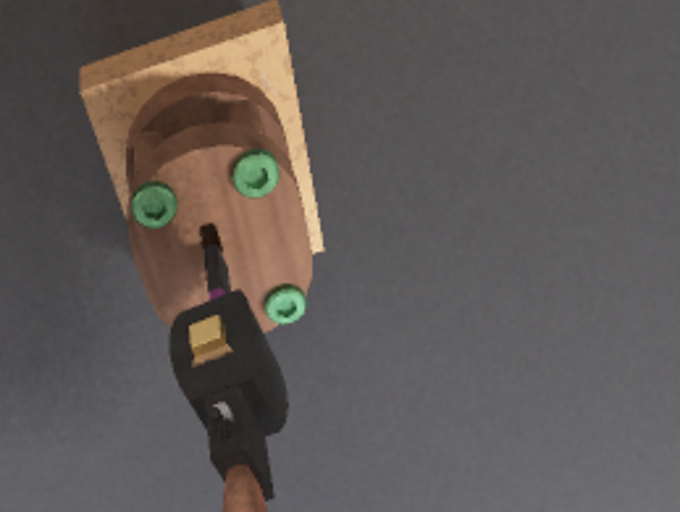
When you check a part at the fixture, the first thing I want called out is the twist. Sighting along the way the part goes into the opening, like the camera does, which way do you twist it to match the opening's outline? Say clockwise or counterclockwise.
clockwise
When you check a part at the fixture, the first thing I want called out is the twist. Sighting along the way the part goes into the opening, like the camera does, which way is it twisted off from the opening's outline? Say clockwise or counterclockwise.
counterclockwise
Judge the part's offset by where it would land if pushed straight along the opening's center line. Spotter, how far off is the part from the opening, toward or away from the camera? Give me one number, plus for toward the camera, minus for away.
-3 mm
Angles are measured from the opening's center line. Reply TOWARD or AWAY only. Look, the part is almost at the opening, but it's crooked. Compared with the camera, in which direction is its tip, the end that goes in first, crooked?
TOWARD
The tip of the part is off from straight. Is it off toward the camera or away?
toward
